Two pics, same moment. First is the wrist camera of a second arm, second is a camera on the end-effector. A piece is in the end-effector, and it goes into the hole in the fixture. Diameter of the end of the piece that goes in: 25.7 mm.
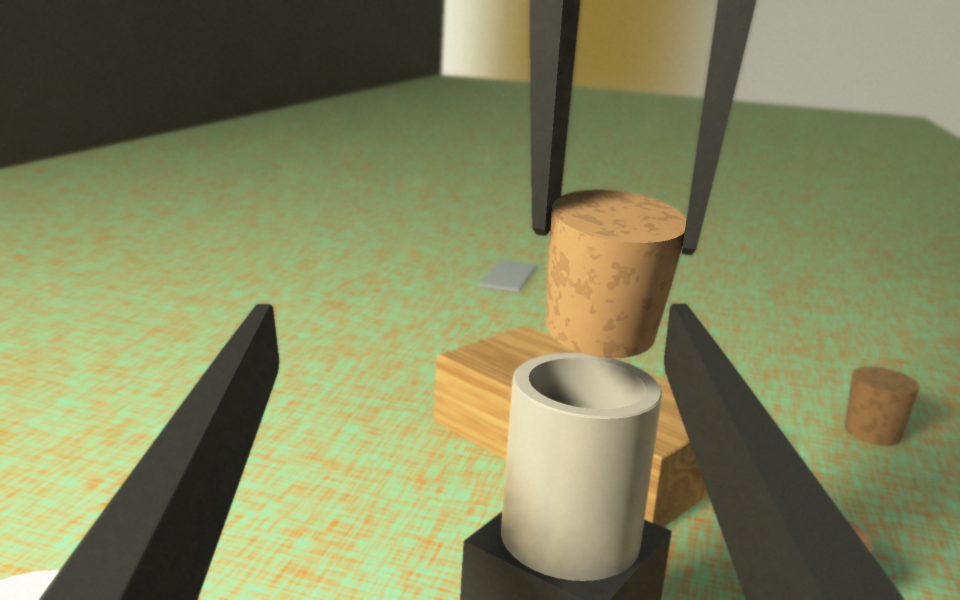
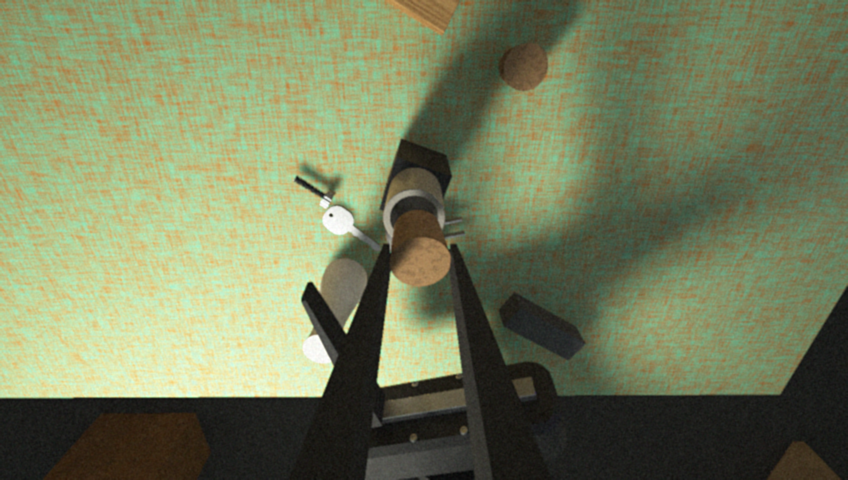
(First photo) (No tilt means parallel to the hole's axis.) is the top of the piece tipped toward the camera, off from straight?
yes
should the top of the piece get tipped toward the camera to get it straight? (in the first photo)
no
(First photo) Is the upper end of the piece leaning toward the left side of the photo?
No
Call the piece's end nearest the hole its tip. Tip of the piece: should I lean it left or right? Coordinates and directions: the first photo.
Right.
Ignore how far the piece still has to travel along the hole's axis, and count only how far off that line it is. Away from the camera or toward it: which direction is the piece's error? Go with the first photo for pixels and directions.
Toward the camera.
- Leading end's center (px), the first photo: (600,329)
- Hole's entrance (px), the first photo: (587,382)
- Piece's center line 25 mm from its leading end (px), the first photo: (618,221)
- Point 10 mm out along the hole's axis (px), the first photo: (591,340)
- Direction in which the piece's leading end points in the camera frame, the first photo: [-0.08, 0.88, 0.47]
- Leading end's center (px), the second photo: (417,230)
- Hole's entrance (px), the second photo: (414,218)
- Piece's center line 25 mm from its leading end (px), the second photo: (420,260)
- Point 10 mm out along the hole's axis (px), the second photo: (413,226)
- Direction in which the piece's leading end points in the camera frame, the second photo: [-0.07, -0.56, 0.82]
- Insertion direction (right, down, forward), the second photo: [-0.01, -0.45, 0.89]
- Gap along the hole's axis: 13.2 mm
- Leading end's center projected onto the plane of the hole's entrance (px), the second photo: (417,219)
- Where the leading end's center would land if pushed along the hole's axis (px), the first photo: (594,384)
